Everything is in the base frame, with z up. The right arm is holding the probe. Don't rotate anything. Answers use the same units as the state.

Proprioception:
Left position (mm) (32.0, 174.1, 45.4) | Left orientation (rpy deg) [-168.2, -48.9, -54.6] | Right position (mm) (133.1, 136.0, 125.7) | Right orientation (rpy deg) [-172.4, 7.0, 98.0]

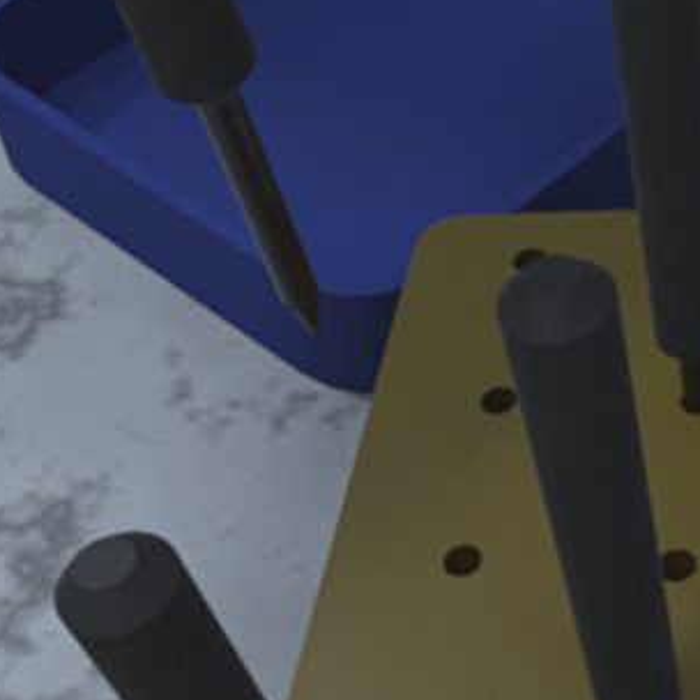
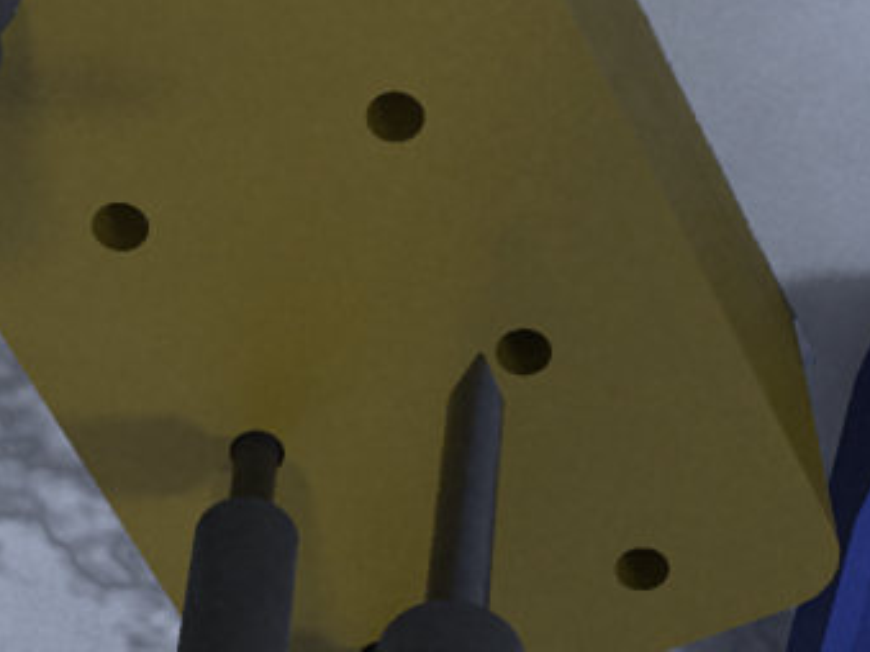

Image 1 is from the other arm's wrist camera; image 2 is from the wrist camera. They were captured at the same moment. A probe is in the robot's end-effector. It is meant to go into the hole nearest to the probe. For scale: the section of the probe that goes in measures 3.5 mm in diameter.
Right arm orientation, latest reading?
[-172.4, 7.0, 98.0]
